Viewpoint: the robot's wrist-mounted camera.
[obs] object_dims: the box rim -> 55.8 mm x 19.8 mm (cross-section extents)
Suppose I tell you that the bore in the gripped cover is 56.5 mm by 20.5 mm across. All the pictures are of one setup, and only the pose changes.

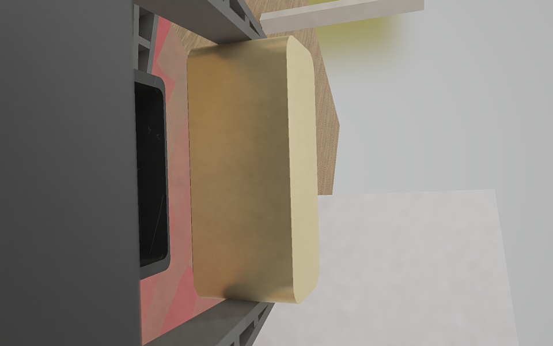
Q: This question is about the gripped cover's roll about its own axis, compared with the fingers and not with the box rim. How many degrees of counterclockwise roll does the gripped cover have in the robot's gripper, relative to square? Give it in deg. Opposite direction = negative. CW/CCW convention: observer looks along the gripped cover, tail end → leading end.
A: 0
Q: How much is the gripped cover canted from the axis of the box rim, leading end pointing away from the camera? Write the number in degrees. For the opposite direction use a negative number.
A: 0

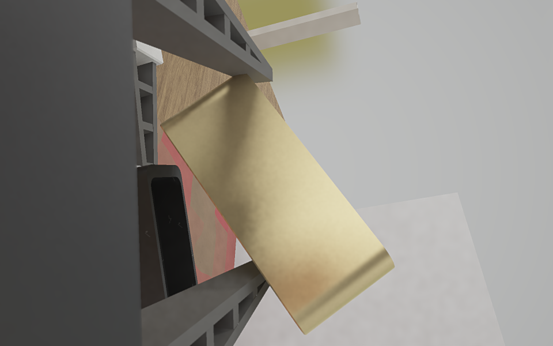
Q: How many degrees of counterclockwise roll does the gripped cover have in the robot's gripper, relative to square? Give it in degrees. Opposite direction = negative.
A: -21
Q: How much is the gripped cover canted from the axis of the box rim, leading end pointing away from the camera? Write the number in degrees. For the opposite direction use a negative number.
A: -17

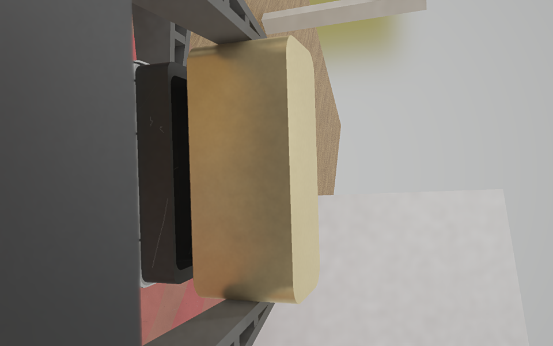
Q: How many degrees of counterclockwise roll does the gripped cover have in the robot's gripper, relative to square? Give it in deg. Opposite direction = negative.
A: 0
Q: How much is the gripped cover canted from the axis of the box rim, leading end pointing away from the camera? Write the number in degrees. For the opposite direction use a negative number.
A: 0

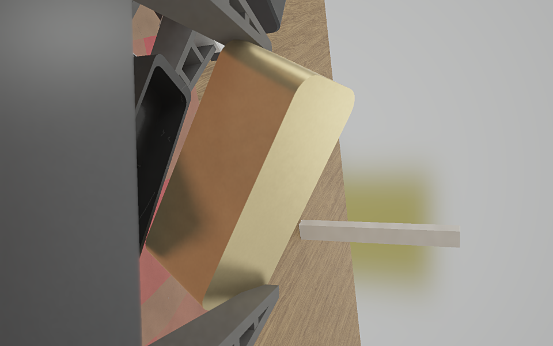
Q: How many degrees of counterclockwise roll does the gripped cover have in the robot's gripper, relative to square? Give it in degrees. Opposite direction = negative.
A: -5
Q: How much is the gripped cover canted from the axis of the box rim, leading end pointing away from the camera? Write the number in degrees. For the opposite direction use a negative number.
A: 16

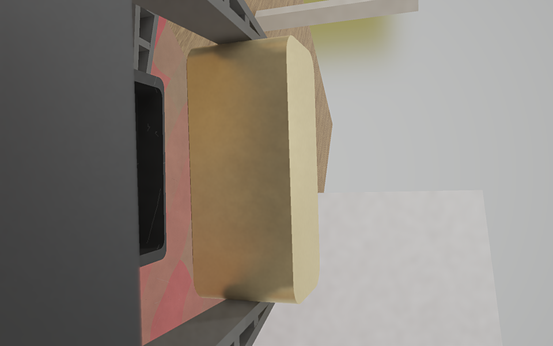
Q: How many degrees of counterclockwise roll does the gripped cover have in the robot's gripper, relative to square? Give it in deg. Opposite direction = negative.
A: 0
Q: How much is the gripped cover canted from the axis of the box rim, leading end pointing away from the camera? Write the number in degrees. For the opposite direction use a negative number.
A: 1

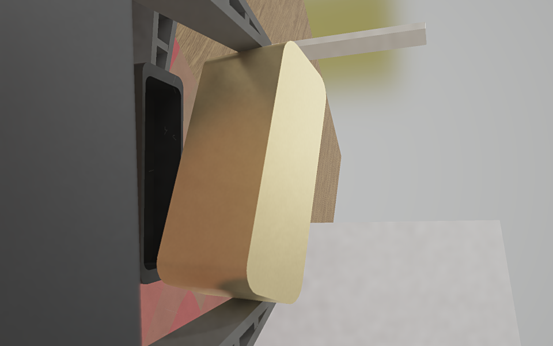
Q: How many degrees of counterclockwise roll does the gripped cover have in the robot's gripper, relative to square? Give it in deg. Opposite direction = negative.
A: -23
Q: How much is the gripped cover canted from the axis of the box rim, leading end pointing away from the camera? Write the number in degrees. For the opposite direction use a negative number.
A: 12
